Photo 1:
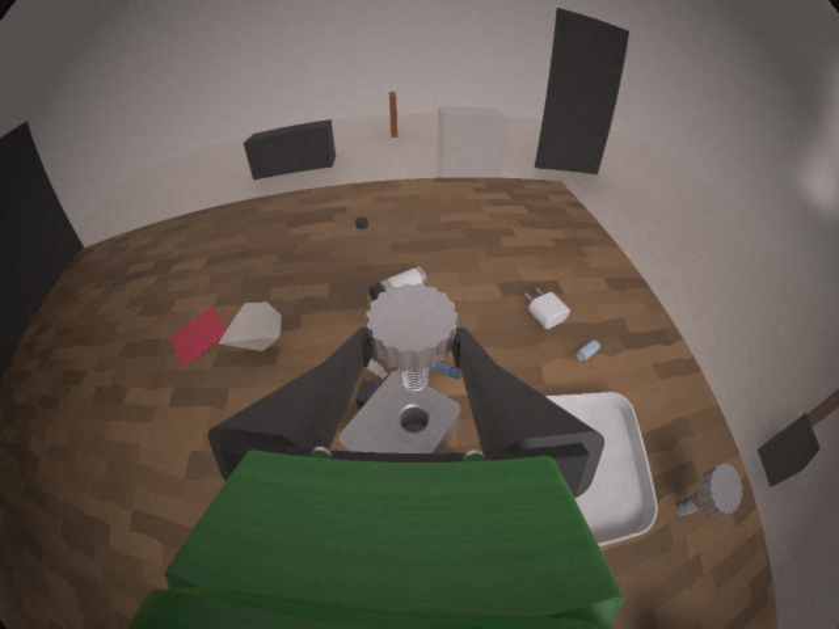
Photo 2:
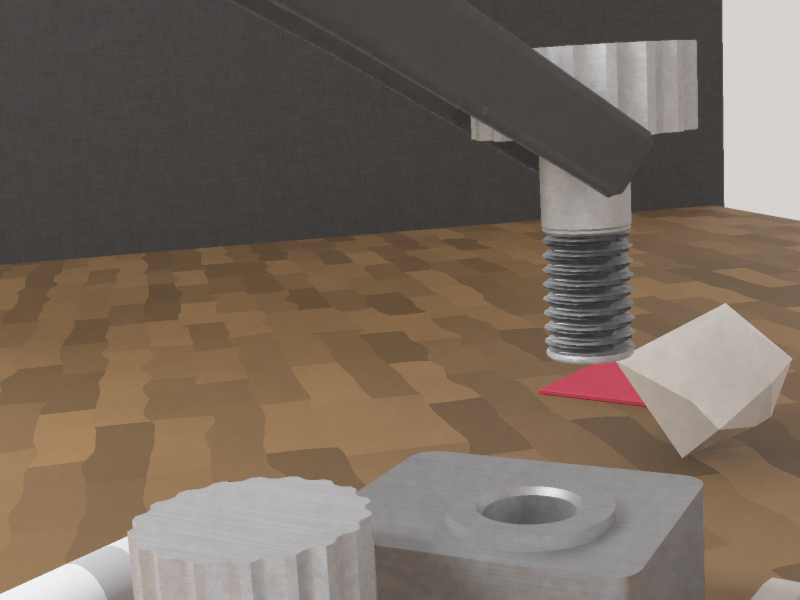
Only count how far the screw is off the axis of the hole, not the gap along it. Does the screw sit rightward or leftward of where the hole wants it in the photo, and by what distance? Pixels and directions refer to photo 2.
Rightward, 14.6 mm
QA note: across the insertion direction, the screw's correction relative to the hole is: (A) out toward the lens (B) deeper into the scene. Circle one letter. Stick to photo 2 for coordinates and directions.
A
